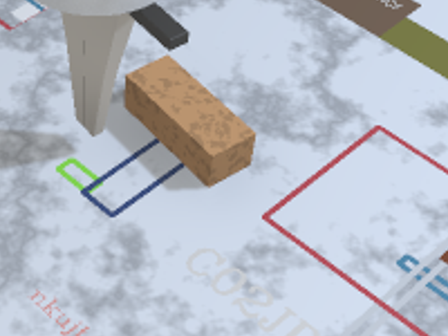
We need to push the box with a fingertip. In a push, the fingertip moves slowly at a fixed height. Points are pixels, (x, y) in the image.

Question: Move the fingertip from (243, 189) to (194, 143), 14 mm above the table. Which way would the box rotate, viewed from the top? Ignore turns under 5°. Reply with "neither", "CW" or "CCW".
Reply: CW
